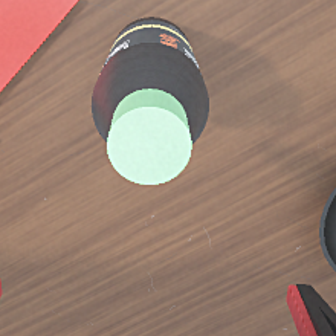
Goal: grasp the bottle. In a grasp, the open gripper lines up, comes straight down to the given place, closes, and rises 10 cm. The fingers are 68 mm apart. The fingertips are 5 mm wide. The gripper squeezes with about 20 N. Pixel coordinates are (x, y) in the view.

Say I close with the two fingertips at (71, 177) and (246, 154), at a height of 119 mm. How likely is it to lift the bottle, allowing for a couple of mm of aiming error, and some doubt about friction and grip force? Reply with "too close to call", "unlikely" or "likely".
unlikely
